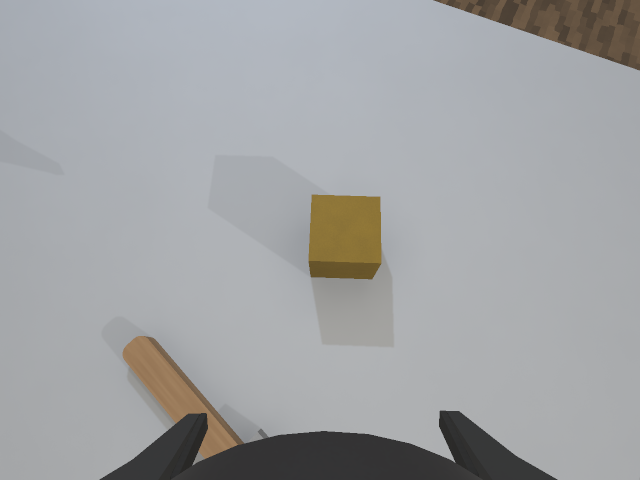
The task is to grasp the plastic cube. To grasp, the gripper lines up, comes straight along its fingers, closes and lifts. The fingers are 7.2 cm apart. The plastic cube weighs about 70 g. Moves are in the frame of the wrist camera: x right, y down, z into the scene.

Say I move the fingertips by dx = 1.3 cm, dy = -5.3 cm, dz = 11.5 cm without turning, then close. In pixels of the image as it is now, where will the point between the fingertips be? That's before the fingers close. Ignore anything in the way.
[342, 244]

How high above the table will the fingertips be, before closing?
3.3 cm

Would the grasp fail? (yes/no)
no

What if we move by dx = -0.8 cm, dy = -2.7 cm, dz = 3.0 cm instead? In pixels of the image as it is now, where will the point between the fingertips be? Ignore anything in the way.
[302, 312]

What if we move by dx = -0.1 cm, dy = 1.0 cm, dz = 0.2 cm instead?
[318, 447]
